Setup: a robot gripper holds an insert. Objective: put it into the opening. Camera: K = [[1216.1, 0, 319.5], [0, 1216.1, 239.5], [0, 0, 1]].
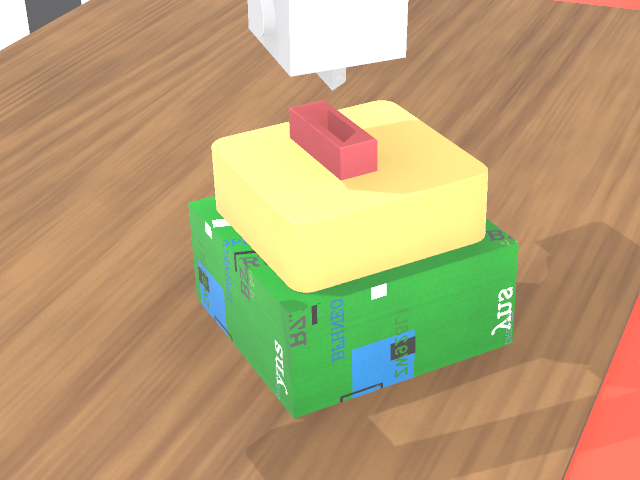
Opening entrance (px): [331, 122]
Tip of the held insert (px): [325, 71]
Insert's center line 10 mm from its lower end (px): [325, 37]
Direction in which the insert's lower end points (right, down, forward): [0.00, 0.84, 0.54]
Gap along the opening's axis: 14.1 mm
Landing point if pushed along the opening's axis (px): [326, 119]
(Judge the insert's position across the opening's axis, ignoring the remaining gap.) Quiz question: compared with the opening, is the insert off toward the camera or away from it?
Away from it
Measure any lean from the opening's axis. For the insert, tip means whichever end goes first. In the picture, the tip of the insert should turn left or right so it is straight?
right
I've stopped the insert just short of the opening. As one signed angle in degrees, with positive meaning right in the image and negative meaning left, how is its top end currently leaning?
2°
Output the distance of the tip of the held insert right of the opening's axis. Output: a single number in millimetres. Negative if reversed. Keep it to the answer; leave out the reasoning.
-1.4
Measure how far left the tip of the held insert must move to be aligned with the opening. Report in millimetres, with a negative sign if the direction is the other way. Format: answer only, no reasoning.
-1.4
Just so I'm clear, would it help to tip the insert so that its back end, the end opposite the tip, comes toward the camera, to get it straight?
No
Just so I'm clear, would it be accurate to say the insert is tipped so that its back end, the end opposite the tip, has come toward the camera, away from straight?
Yes
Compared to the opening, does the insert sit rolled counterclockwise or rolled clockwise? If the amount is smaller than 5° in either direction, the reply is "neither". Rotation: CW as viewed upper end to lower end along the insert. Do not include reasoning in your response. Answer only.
Clockwise
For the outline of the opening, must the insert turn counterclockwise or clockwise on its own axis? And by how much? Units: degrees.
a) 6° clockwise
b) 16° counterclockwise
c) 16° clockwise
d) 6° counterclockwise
d
